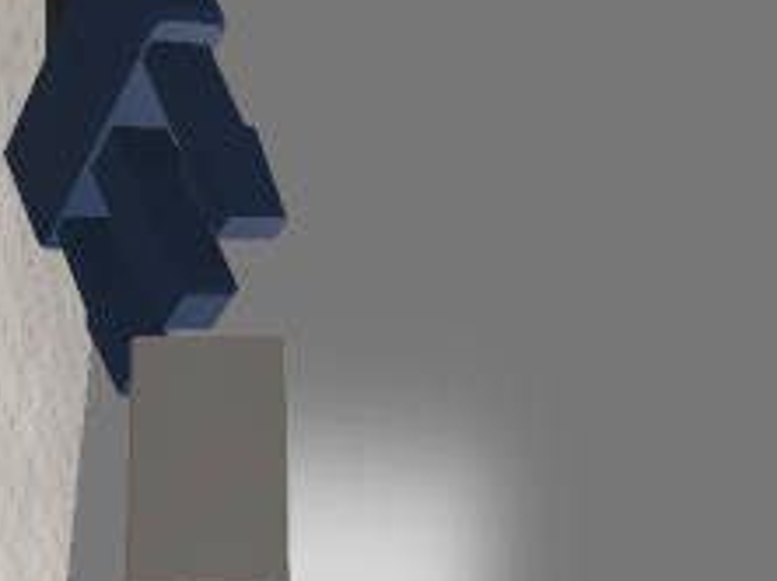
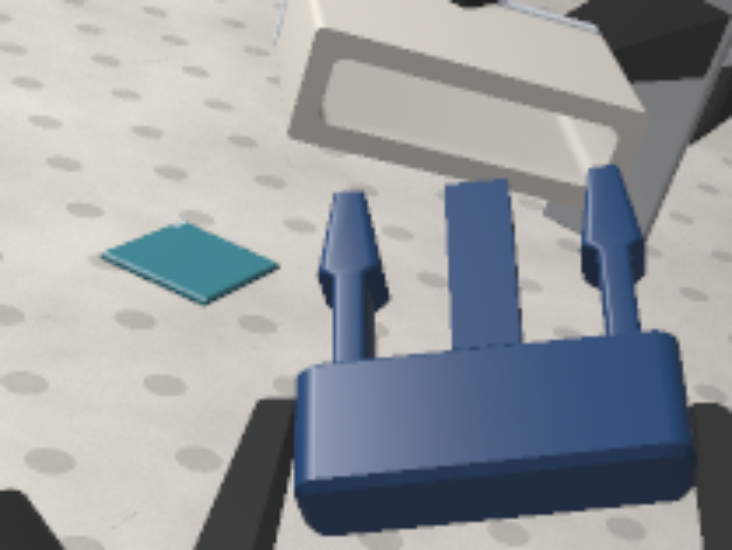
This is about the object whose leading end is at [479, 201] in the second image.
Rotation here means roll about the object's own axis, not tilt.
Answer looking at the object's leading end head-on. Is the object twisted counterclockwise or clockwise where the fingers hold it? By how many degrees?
Clockwise, 5 degrees
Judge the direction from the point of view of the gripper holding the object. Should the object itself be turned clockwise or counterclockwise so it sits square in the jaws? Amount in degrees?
Clockwise, 5 degrees
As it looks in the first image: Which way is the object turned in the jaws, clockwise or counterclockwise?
Clockwise
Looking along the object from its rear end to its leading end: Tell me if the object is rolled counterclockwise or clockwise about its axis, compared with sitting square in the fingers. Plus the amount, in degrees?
Counterclockwise, 5 degrees
